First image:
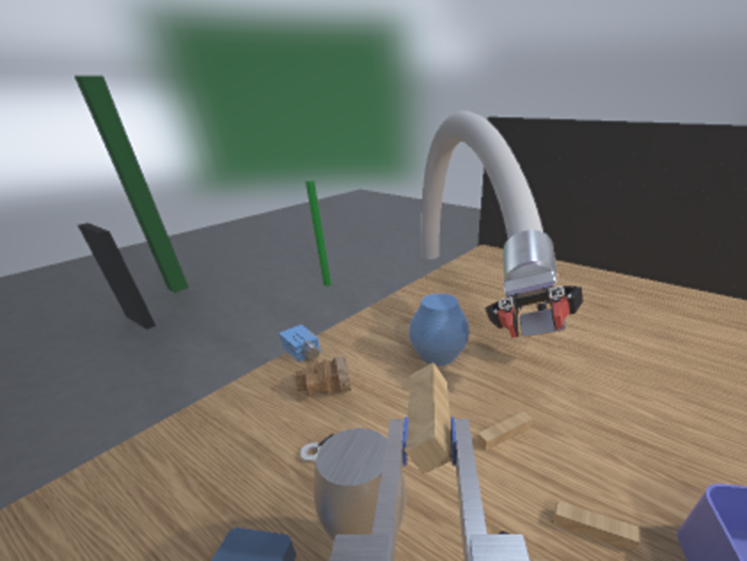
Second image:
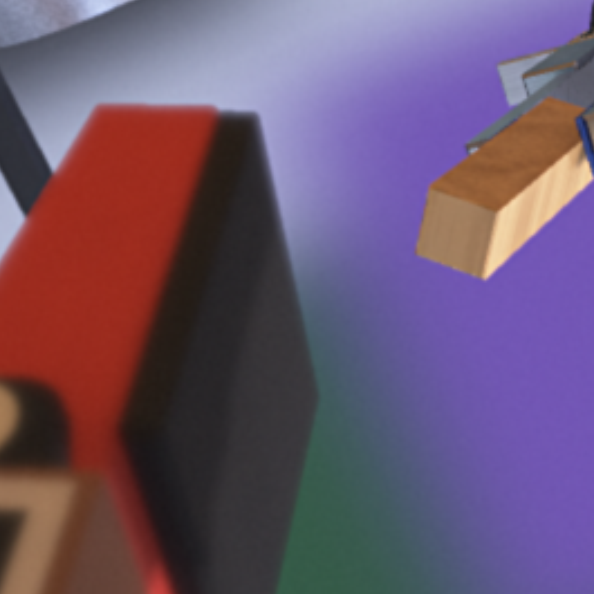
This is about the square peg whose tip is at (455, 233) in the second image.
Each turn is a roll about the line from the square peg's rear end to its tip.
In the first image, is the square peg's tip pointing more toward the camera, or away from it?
away

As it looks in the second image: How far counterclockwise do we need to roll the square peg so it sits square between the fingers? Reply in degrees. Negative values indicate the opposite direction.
32

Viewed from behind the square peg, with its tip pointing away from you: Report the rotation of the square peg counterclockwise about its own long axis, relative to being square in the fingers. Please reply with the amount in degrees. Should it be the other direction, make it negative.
32

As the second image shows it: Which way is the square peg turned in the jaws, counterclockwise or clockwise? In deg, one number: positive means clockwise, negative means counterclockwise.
32

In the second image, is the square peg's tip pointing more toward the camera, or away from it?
toward
